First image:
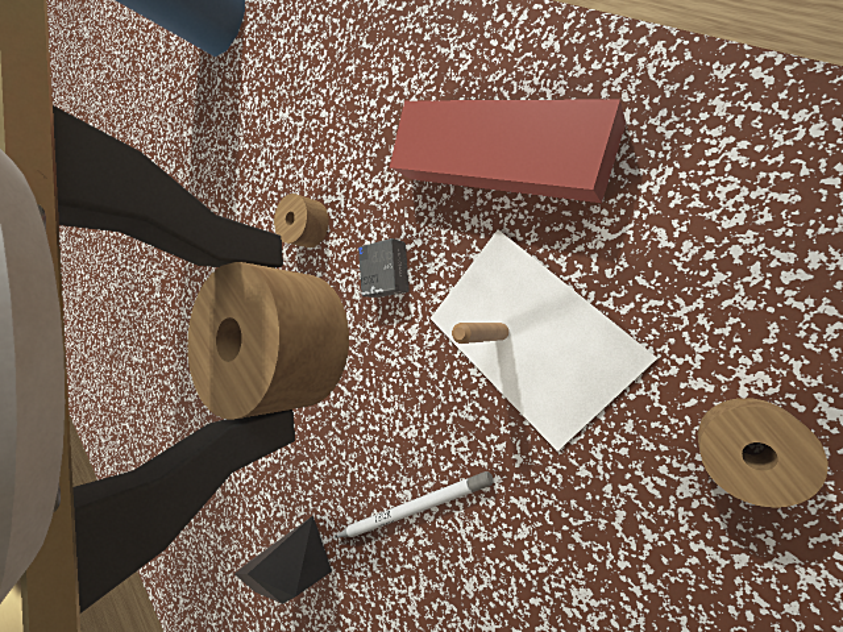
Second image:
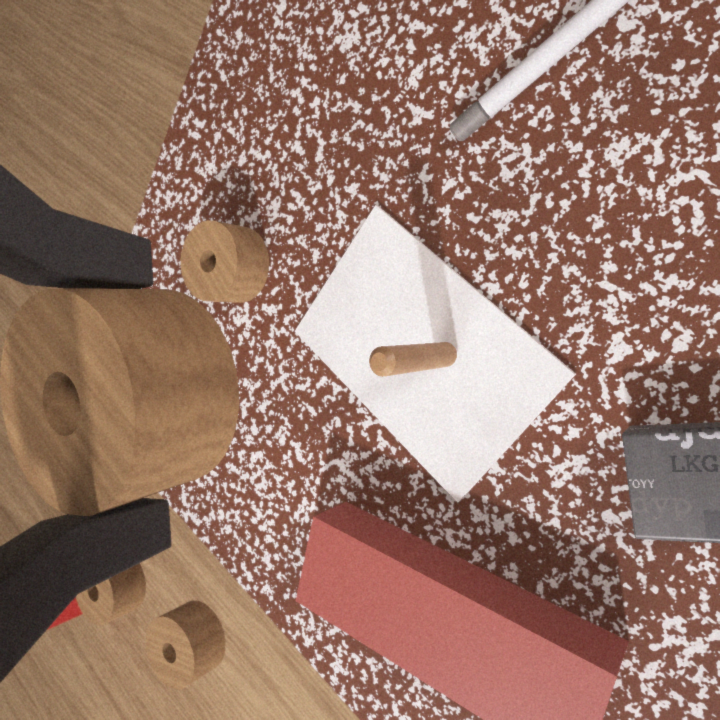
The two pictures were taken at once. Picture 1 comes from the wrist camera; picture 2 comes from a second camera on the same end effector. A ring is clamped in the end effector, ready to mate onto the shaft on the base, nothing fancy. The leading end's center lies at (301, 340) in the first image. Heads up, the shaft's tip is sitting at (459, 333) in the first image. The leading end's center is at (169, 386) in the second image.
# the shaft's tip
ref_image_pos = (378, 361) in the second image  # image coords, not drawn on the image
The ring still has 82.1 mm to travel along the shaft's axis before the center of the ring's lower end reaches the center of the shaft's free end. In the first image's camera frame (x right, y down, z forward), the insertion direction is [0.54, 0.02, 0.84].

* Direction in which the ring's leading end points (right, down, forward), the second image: [0.53, -0.10, 0.84]
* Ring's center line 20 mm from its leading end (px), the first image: (230, 339)
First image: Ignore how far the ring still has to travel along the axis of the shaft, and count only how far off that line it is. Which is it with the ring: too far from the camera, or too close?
Too far from the camera, 4.6 mm.
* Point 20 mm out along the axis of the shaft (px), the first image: (435, 334)
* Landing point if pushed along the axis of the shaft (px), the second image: (392, 361)
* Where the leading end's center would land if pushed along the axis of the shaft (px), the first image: (449, 333)
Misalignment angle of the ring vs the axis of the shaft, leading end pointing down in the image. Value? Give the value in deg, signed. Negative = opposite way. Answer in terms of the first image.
2
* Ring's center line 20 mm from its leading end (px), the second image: (63, 403)
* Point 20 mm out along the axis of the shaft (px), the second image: (341, 365)
